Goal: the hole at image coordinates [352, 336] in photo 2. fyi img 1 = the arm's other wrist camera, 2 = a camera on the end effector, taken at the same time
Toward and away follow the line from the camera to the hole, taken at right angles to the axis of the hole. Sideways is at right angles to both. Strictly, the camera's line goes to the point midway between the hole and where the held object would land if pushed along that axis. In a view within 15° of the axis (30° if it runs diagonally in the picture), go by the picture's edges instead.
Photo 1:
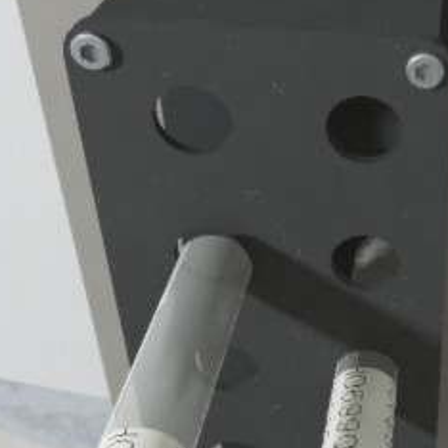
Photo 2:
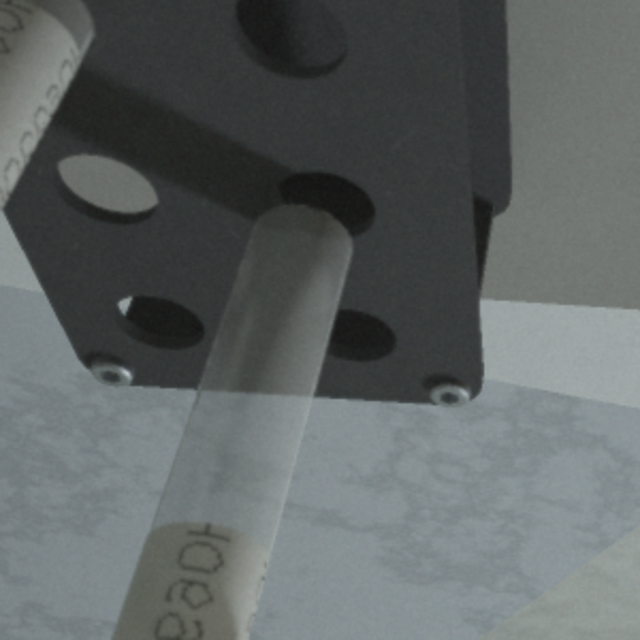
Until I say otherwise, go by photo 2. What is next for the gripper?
Shift the held object 10.6 mm right and 26.9 mm farther from the camera. Then push it straight in.
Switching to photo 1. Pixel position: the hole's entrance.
(192,121)
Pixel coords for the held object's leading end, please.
(217,260)
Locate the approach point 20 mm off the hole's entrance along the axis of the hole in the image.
(161,180)
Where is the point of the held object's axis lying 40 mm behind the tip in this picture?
(160,413)
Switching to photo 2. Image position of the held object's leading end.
(305,233)
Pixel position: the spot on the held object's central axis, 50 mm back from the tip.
(205,558)
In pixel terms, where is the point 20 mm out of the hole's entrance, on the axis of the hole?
(326,441)
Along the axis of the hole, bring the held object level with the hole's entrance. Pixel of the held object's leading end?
(310,215)
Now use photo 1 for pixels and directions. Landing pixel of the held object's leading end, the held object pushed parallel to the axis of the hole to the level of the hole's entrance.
(221,249)
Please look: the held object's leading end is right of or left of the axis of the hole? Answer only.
right
